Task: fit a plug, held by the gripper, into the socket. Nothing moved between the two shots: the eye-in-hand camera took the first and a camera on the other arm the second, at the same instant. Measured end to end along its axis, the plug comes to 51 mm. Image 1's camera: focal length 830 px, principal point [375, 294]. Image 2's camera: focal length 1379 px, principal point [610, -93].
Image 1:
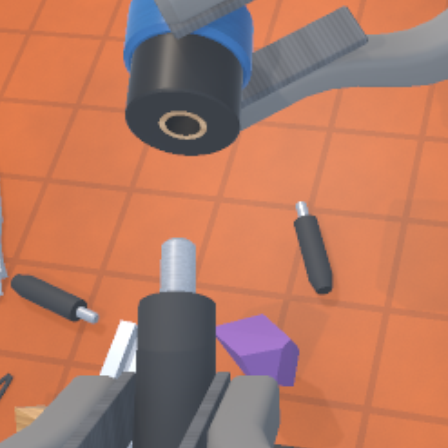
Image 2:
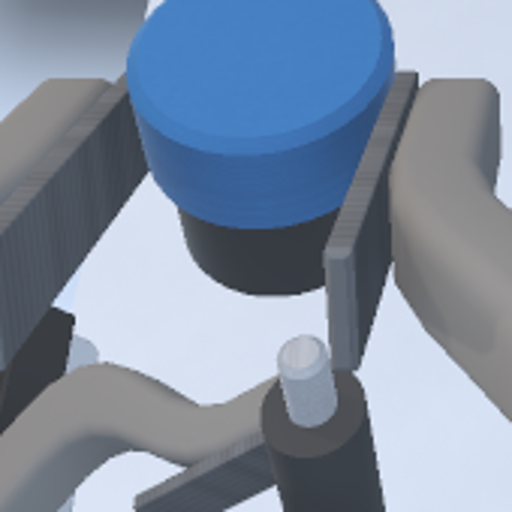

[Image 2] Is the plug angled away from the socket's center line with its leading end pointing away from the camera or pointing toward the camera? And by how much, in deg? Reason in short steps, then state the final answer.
Leading end at [301, 352]
30 mm back along its center line: [332, 494]
If it were straight, that would be at [323, 484]
The difference has a component of 12.3 px toward the camera
At about 7.79 px/mm, that's 12.3 / 7.79 = 1.6 mm
Its rear end leans asin(1.6 / 30) = 3° that way, so its leading end points away from the camera
Answer: Away, 3°
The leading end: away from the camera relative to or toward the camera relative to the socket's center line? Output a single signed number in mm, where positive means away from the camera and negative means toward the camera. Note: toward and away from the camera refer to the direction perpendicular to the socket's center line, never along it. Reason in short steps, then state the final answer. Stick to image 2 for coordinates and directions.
Image 2: leading end at [301, 352], socket at [287, 211]
Image 1: leading end at [178, 242], socket at [183, 125]
Let g be the gap along the axis, d the offset away from image 2's camera, and s the offset to the right in image 2
s ≈ -1.0 mm
In image 2 it looks 15.0 mm out along the axis: 0.6 g - 0.8 d = 15.0
In image 1 it looks 18.6 mm out along the axis: 0.82 g + 0.04 d + 0.57 s = 18.6
Solving: g = 23.4 mm, d = -1.2 mm
Answer: -1.2
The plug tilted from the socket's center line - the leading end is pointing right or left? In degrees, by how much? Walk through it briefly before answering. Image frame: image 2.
Leading end at [301, 352]
30 mm back along its center line: [332, 494]
If it were straight, that would be at [323, 484]
The difference has a component of 7.1 px right
At about 8.51 px/mm, that's 7.1 / 8.51 = 0.8 mm
Its rear end leans asin(0.8 / 30) = 2° that way, so its leading end points left
Answer: Left, 2°
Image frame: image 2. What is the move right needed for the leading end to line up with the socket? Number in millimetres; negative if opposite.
1.0
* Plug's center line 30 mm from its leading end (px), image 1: [174, 424]
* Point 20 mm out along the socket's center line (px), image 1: [174, 226]
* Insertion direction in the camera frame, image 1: [-0.02, -0.91, 0.41]
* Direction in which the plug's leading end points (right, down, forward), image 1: [-0.07, -0.92, 0.37]
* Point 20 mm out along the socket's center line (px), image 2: [306, 324]
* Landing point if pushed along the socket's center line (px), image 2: [279, 222]
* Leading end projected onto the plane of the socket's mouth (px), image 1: [189, 122]
